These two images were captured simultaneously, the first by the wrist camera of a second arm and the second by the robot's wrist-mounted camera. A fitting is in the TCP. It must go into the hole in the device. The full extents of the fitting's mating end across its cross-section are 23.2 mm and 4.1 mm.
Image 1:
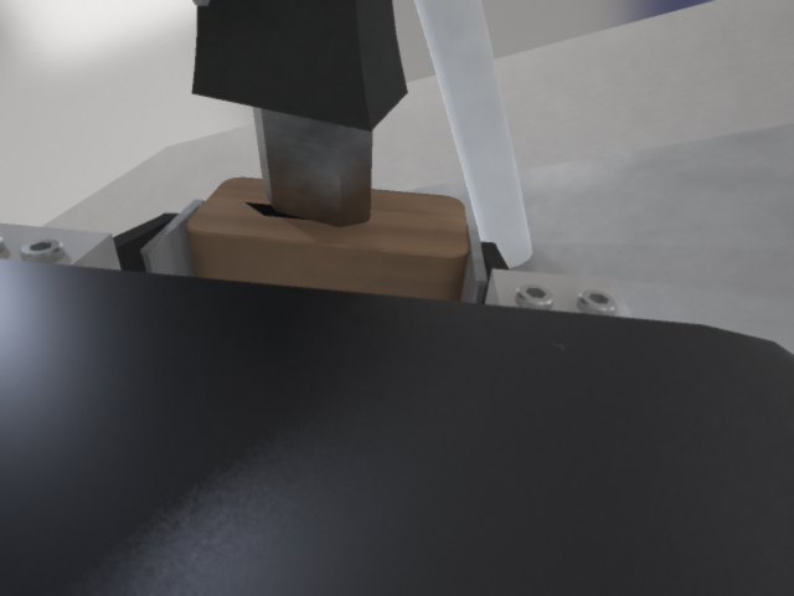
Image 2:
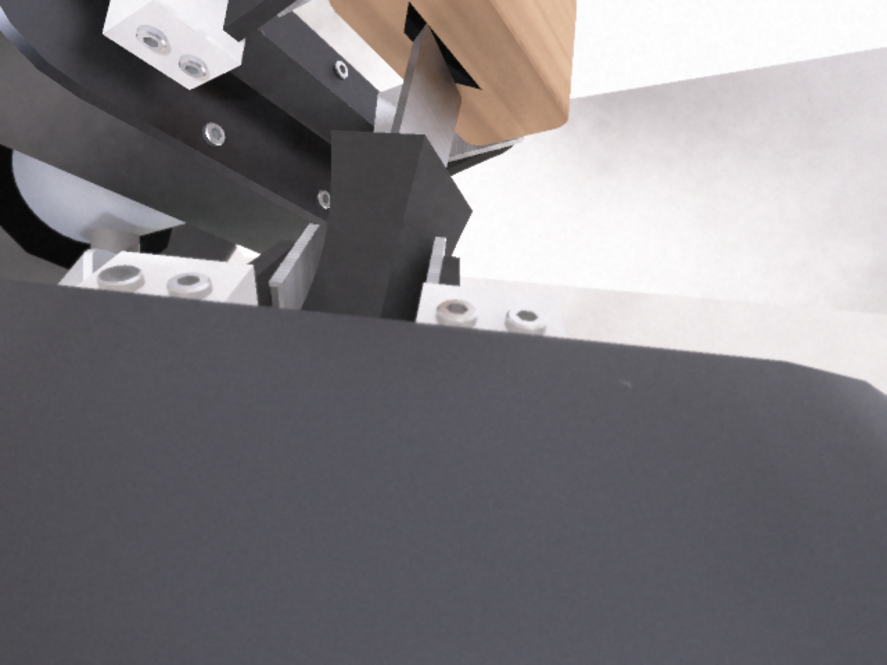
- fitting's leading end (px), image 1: [311, 214]
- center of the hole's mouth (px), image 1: [305, 213]
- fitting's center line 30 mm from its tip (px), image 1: [301, 50]
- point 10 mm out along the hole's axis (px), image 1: [303, 165]
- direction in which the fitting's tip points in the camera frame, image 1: [-0.06, 0.74, 0.67]
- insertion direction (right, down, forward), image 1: [-0.07, 0.81, 0.58]
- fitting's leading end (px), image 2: [436, 63]
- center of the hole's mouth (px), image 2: [437, 53]
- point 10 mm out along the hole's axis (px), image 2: [431, 100]
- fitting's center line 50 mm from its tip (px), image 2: [377, 309]
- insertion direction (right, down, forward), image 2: [0.11, -0.97, 0.20]
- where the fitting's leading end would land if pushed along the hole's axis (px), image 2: [436, 60]
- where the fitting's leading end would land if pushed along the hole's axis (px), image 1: [311, 216]

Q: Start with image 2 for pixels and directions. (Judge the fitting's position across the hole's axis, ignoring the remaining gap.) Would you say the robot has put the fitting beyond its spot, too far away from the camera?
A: Yes

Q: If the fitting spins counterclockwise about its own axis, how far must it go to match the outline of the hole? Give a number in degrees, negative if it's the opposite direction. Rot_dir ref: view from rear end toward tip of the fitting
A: +15

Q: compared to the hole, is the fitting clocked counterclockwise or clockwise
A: clockwise

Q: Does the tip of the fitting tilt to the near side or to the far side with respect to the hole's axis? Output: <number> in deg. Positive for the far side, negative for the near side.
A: -4

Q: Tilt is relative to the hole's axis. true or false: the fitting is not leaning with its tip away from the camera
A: true

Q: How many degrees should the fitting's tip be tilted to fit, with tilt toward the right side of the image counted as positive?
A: -6°

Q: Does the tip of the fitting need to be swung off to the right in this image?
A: No.

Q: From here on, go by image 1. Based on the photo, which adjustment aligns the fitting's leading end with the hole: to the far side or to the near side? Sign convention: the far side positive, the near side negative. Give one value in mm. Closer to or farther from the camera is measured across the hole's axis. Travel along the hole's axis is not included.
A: +1.5

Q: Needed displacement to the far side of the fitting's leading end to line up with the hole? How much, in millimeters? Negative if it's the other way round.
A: +1.5
